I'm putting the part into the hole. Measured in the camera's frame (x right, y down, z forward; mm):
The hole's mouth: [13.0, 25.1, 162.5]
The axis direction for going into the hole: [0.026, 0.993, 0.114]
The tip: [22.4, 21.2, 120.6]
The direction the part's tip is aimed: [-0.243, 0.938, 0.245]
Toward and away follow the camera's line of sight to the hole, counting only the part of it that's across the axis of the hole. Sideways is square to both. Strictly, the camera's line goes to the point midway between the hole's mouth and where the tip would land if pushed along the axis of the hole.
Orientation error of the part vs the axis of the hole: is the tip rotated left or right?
Left

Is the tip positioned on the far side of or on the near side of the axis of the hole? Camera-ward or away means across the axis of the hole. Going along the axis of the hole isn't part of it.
Near side

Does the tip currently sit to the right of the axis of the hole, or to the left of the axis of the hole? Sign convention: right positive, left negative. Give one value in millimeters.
+14.5

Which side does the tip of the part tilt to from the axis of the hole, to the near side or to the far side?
Far side
